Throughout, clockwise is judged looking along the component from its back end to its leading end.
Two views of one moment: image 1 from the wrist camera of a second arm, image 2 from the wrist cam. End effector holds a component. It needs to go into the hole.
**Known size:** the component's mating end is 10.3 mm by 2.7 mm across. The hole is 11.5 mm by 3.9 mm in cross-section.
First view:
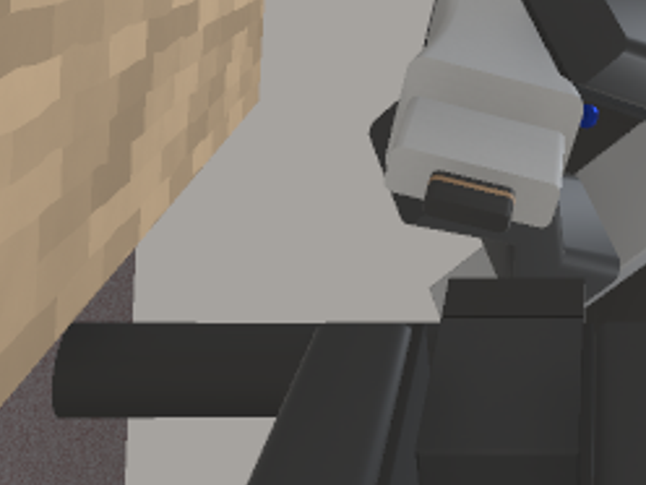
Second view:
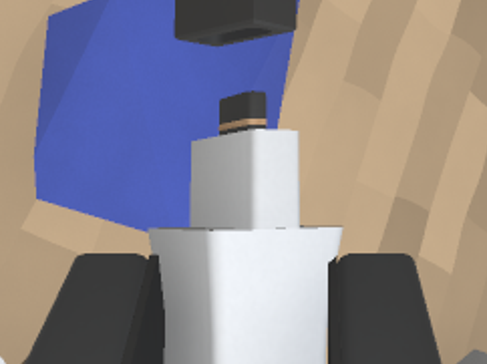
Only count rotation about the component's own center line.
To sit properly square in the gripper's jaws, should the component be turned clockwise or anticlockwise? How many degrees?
31 degrees anticlockwise
